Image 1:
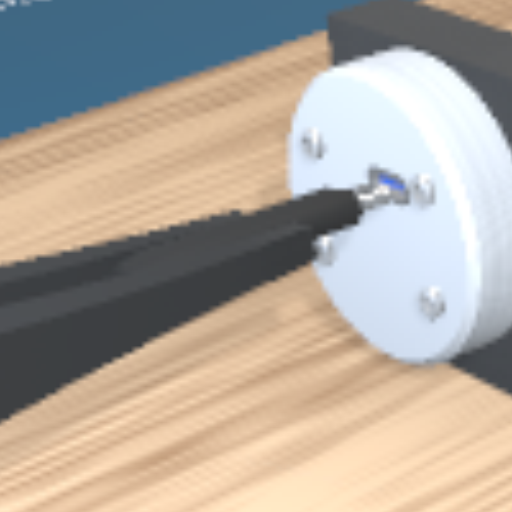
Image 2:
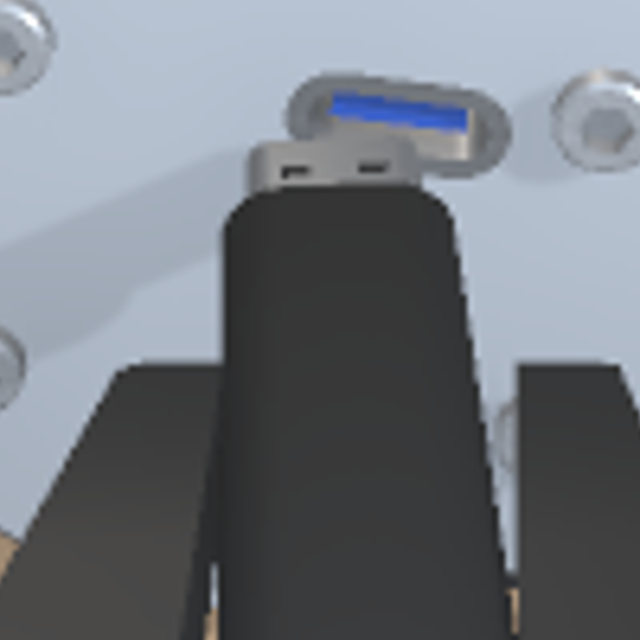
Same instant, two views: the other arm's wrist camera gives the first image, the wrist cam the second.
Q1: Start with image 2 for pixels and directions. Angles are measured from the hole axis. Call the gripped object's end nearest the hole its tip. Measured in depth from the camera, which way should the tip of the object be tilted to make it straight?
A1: Toward the camera
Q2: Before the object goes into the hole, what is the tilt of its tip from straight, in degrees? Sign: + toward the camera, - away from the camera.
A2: -2°
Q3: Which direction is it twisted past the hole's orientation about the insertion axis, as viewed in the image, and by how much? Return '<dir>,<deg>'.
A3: counterclockwise,9
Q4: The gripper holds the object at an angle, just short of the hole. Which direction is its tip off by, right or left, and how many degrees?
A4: Left, 5 degrees
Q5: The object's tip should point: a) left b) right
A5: b
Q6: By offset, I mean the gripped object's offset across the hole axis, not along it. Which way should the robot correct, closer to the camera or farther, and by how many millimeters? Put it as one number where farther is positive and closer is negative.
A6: -1.8 mm
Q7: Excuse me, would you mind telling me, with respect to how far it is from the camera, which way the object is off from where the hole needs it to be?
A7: Too far from the camera
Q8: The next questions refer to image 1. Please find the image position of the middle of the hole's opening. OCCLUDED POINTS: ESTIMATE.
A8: (388, 185)
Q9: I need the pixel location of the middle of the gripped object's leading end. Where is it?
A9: (375, 193)
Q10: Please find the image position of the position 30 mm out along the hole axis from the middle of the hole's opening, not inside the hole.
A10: (226, 243)
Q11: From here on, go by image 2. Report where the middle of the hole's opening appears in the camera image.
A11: (398, 126)
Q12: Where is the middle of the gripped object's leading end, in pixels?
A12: (332, 158)
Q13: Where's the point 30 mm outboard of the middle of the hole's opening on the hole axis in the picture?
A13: (374, 525)
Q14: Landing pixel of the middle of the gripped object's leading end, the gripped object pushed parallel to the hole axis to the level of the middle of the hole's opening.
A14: (333, 153)
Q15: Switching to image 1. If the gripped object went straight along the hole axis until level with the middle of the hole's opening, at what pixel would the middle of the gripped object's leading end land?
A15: (378, 192)
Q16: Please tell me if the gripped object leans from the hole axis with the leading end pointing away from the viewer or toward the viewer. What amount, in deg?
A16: away, 5°
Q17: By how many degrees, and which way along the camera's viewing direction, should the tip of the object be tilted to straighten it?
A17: 5° toward the camera
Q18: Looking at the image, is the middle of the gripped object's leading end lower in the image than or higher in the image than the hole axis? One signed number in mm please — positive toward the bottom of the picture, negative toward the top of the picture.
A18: +0.5
